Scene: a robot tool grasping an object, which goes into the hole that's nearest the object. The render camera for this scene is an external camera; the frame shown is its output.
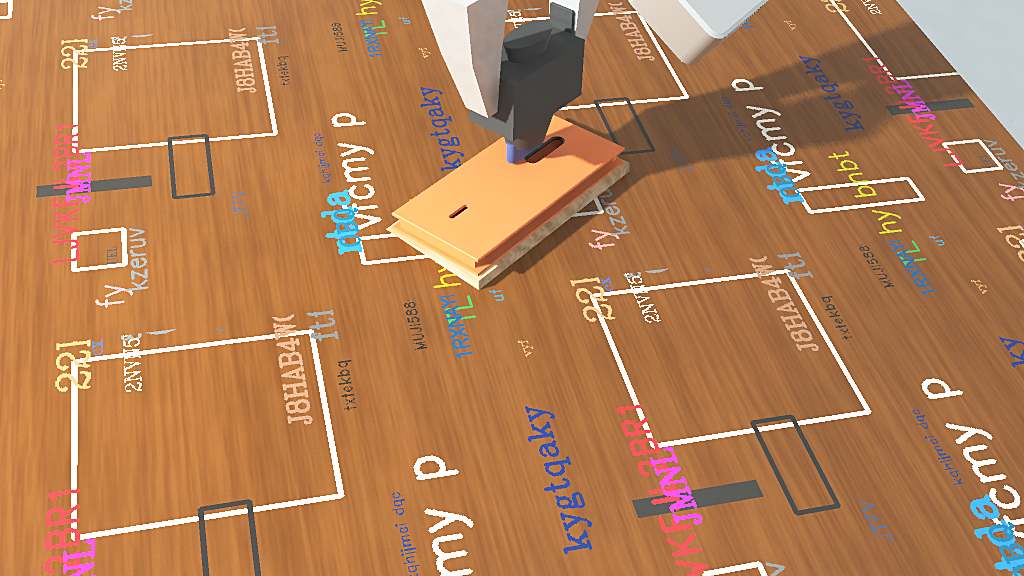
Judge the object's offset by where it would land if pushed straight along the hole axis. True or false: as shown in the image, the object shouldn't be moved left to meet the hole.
True

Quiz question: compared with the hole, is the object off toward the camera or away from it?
Toward it

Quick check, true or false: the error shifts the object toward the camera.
True
